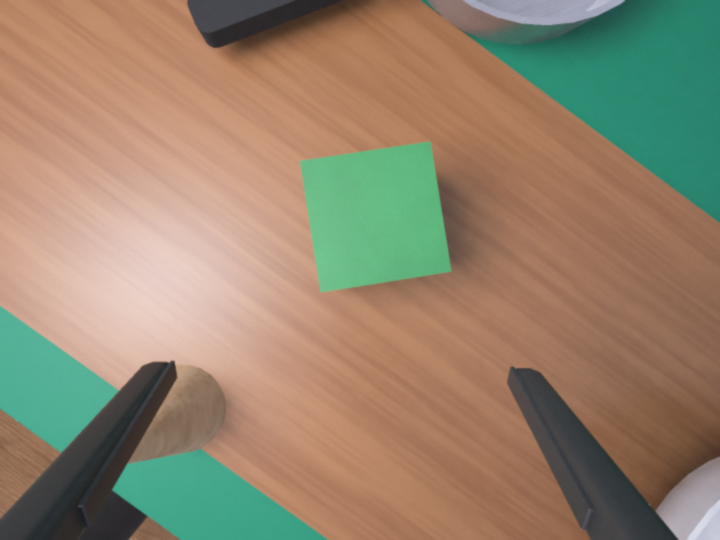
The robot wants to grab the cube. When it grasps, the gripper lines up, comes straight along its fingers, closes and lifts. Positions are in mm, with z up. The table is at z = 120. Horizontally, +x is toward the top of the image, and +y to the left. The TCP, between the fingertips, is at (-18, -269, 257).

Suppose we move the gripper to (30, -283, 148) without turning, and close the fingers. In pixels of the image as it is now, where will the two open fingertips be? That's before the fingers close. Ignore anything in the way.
(293, 222) and (451, 226)

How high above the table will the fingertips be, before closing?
28 mm

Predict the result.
It's held firmly, and lifts cleanly.

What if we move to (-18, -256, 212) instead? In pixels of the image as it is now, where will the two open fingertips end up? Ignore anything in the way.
(189, 340) and (420, 344)

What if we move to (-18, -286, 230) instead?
(270, 348) and (528, 353)
